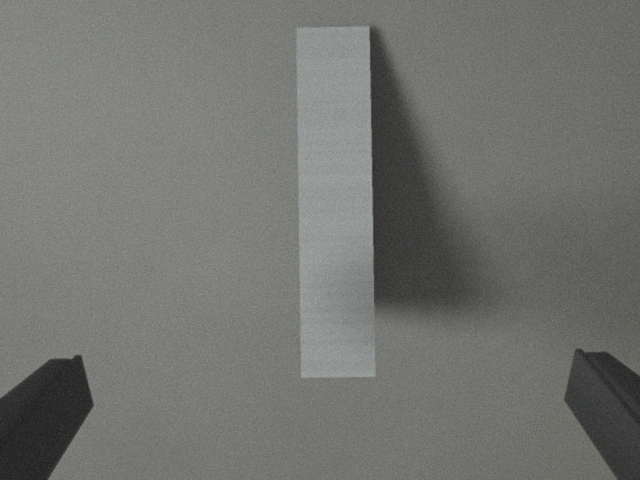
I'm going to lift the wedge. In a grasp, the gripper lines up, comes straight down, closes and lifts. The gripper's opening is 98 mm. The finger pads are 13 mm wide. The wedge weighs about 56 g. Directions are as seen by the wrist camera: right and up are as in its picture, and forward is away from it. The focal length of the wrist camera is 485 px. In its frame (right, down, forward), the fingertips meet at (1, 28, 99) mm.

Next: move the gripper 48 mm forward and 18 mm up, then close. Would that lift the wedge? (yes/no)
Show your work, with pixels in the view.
Open fingertips: (164, 274) and (487, 269)
Their height above the table: 41 mm
Way in: clear.
Between the pads: nothing. They close 5 mm short of it.
Answer: no
